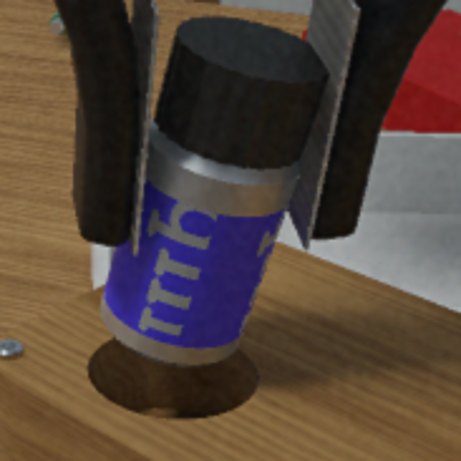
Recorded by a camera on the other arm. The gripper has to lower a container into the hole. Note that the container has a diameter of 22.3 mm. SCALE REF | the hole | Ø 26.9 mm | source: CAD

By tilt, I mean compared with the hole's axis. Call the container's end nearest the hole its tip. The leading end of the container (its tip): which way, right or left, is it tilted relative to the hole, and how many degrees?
Left, 10°
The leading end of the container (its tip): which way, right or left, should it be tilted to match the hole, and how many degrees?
Right, 10°
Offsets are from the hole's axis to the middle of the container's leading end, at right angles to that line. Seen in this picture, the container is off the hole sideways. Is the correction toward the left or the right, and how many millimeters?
Toward the right, 1.5 mm
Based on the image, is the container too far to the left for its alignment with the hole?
Yes
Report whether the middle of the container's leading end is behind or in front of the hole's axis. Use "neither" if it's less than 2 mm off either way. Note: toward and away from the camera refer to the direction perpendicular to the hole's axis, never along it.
Behind
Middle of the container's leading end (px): [166, 332]
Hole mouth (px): [172, 371]
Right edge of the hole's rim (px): [258, 378]
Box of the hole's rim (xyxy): [87, 328, 258, 419]
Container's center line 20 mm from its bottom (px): [201, 219]
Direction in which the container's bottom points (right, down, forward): [-0.18, 0.75, 0.64]
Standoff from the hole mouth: 5.2 mm
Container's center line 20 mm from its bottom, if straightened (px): [177, 213]
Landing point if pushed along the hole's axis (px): [164, 360]
